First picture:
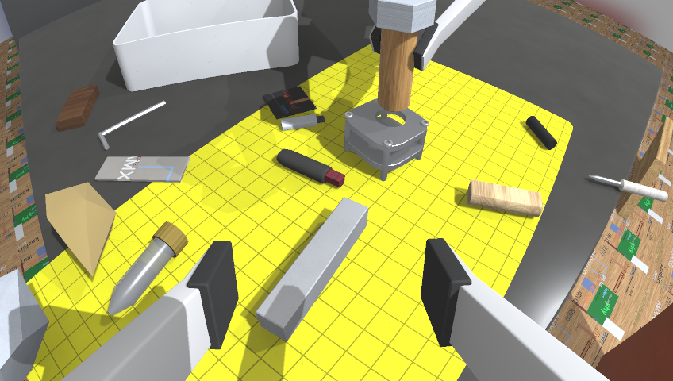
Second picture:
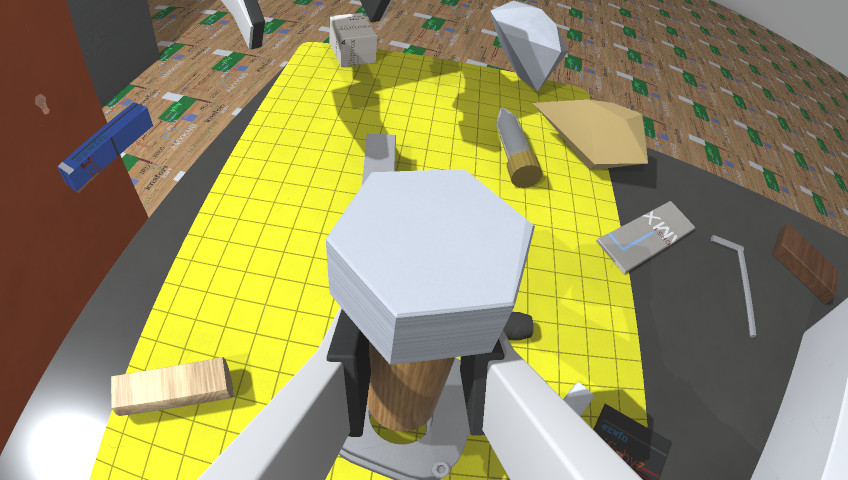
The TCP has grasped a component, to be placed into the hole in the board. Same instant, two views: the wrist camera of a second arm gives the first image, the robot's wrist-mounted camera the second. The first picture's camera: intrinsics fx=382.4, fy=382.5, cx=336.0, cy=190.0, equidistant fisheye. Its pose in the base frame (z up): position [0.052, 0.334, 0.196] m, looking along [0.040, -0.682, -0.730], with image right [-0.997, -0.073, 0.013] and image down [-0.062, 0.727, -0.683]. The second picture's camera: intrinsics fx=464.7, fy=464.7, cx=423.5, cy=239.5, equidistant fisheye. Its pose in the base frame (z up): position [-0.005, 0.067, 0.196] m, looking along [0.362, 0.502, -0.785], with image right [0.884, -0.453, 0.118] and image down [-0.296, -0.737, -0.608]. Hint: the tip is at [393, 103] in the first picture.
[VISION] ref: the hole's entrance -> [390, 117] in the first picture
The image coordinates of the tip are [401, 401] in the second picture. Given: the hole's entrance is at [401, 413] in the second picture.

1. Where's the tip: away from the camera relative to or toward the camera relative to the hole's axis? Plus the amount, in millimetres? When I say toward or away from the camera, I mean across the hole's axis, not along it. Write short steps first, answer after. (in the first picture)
The first picture: tip at [393, 103], hole at [390, 117]
The second picture: tip at [401, 401], hole at [401, 413]
Let g be the gap along the axis, d the offset away from the first picture's camera, and s the offset to the right in the first picture
s ≈ 0.7 mm
In the first picture it looks 9.9 mm out along the axis: 0.82 g + 0.58 d = 9.9
In the second picture it looks 4.0 mm out along the axis: 0.29 g - 0.8 d - 0.53 s = 4.0
Solving: g = 12.7 mm, d = -0.9 mm
Final answer: 0.9 mm toward
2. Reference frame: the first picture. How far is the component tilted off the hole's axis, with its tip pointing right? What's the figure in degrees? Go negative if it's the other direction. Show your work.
Tip at [393, 103]
50 mm back along its center line: [398, 41]
If it were straight, that would be at [400, 40]
The difference has a component of 1.9 px left
At about 1.58 px/mm, that's 1.9 / 1.58 = 1.2 mm
Its upper end leans asin(1.2 / 50) = 1° that way, so its tip points right
Final answer: +1
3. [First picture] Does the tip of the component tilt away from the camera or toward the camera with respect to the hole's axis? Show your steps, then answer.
If it were straight, the component would be seen about 57° from end-on
It's seen about 53° from end-on
Its upper end leans 57 - 53 = 4° toward the camera, so its tip points away from the camera
Final answer: away
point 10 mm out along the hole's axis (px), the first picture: [392, 106]
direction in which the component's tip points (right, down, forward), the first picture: [0.02, 0.64, 0.77]
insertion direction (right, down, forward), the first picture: [-0.01, 0.68, 0.73]
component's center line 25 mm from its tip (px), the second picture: [407, 369]
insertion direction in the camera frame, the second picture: [-0.12, 0.61, 0.79]
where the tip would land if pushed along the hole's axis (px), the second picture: [398, 411]
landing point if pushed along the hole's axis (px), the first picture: [391, 118]
